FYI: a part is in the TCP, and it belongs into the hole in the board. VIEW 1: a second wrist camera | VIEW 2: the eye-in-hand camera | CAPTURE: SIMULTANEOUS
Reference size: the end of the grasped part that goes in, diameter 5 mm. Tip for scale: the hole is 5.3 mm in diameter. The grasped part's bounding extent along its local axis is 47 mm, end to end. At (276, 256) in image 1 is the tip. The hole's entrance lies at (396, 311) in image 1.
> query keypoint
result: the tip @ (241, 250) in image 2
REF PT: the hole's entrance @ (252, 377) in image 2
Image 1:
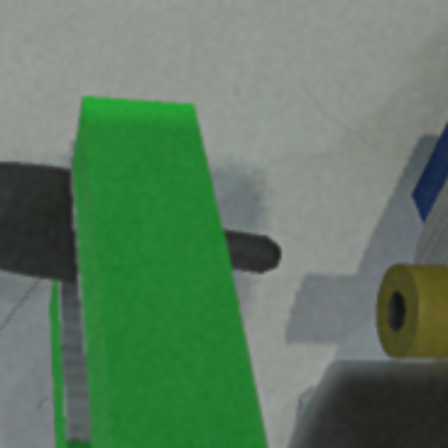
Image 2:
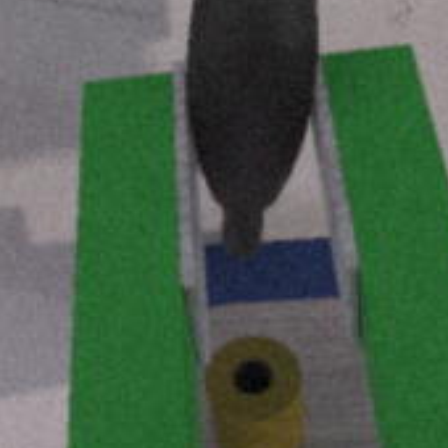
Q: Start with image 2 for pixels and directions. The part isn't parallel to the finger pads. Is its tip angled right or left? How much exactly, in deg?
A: left, 7 deg
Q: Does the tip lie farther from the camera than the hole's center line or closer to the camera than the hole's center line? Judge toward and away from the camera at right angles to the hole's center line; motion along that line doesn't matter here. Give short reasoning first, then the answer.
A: Image 2: tip at (241, 250), hole at (252, 377)
Image 1: tip at (276, 256), hole at (396, 311)
Let g be the gap along the axis, d the offset away from image 2's camera, and s the offset to the right in image 2
s ≈ 0.4 mm
In image 2 it looks 15.3 mm out along the axis: 0.52 g + 0.85 d = 15.3
In image 1 it looks 15.7 mm out along the axis: 0.89 g + 0.31 d - 0.33 s = 15.7
Solving: g = 14.6 mm, d = 9.0 mm
=> farther
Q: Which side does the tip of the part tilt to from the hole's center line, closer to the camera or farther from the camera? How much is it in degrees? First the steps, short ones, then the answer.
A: If it were straight, the part would be seen about 38° from end-on
It's seen about 40° from end-on
Its back end leans 40 - 38 = 2° farther from the camera, so its tip points closer to the camera
=> closer, 2 deg
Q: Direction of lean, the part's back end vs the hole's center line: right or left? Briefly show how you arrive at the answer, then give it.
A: Tip at (241, 250)
30 mm back along its center line: (251, 67)
If it were straight, that would be at (220, 74)
The difference has a component of 31.9 px right
At about 9.55 px/mm, that's 31.9 / 9.55 = 3.3 mm
Its back end leans asin(3.3 / 30) = 6° that way, so its tip points left
=> right
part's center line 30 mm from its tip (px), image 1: (50, 222)
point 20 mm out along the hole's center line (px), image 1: (251, 308)
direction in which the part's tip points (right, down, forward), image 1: [0.97, 0.15, 0.18]
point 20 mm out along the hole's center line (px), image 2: (241, 284)
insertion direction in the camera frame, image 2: [0.11, 0.70, 0.70]
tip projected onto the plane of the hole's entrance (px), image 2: (248, 318)
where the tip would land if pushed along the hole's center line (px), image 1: (378, 260)
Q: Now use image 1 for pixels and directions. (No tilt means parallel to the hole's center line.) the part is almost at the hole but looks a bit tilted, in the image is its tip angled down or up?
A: its tip is angled down.
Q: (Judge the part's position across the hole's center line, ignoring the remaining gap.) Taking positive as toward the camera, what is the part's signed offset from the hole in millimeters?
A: -6.0 mm
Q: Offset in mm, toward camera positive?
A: -6.0 mm
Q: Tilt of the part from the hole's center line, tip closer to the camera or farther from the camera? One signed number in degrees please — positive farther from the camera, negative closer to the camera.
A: 3
